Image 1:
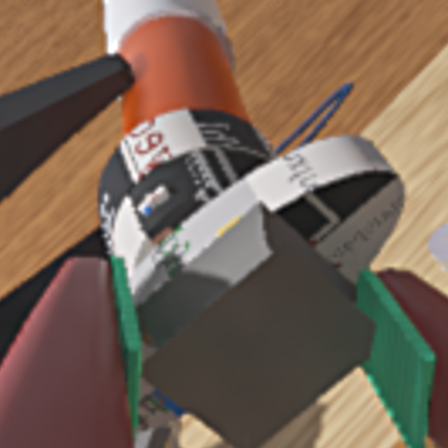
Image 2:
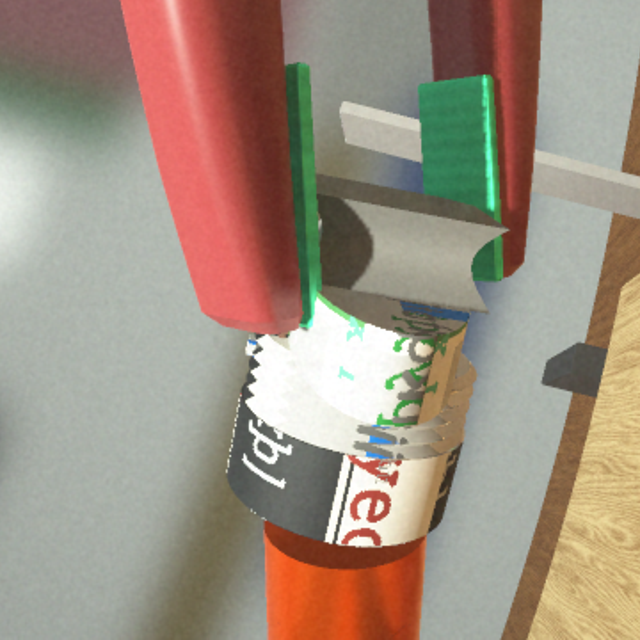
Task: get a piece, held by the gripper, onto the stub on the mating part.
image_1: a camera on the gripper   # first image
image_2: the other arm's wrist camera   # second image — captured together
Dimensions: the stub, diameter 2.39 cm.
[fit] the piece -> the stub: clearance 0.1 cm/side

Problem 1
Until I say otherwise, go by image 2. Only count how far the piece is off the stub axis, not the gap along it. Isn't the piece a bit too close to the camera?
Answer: Yes
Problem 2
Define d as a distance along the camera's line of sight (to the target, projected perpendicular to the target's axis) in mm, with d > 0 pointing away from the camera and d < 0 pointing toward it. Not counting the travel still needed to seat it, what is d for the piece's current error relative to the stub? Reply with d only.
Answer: -1
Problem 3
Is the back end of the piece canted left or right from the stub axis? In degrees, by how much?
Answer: Right, 10°
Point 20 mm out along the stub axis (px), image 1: [207, 228]
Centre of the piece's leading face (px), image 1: [188, 190]
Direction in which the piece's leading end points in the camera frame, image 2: [-0.19, 0.98, 0.03]
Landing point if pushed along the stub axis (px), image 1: [185, 173]
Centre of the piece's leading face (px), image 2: [335, 489]
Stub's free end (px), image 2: [345, 523]
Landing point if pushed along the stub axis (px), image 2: [335, 527]
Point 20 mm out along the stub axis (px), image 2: [348, 403]
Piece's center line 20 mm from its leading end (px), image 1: [220, 257]
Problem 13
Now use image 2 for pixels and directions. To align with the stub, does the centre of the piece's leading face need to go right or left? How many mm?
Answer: Right, 1 mm
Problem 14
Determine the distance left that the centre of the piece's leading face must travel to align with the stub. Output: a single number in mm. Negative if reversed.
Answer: -1
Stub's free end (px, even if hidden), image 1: [196, 175]
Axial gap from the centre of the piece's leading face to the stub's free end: 7 mm
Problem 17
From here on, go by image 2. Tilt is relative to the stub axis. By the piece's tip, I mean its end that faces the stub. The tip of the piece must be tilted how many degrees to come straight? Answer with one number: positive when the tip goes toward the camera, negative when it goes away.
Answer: -3°
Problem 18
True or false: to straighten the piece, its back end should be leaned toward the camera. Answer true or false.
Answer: true
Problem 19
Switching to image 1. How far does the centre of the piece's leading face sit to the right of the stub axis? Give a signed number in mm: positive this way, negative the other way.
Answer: -2
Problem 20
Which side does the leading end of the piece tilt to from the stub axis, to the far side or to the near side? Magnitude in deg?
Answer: Near side, 8°
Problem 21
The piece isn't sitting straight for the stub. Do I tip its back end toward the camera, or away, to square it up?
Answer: Toward
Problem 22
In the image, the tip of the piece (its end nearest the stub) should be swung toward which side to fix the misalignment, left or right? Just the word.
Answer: right
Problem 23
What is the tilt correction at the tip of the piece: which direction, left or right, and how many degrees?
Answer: Right, 8°
